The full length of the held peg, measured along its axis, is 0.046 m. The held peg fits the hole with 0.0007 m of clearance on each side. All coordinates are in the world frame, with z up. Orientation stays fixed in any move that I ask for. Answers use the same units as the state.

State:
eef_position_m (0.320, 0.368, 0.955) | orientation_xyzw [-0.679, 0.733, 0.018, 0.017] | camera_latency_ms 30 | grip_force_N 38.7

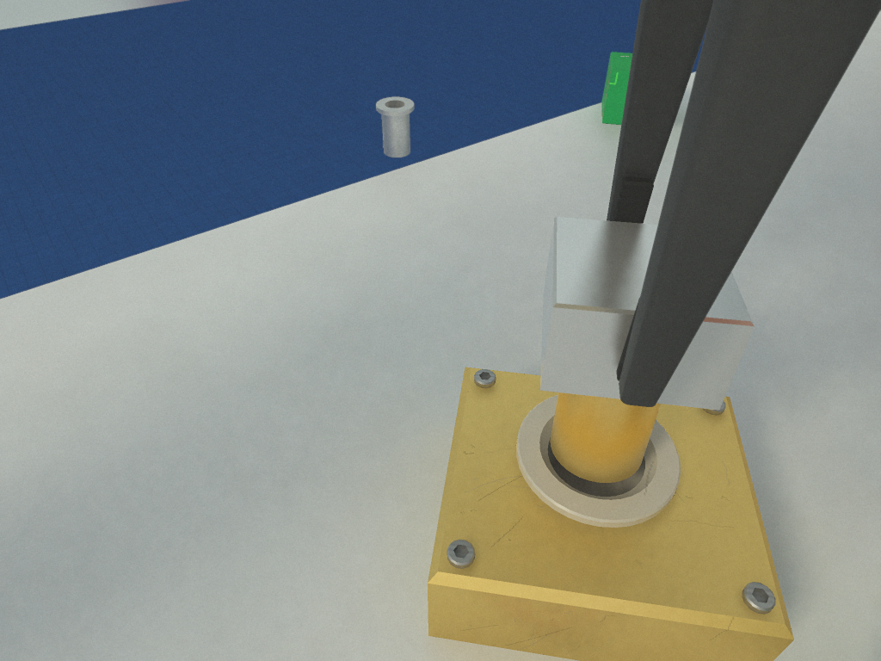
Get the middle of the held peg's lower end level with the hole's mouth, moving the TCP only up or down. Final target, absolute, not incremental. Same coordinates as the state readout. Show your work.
Now at (0.320, 0.368, 0.955)
Move by (0.000, 0.000, -0.001)
x: 0.320 + 0.000 = 0.320
y: 0.368 + 0.000 = 0.368
z: 0.955 - 0.001 = 0.954
Answer: (0.320, 0.368, 0.954)
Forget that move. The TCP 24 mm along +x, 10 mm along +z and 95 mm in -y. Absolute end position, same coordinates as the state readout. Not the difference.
(0.344, 0.273, 0.965)
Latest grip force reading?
38.7 N
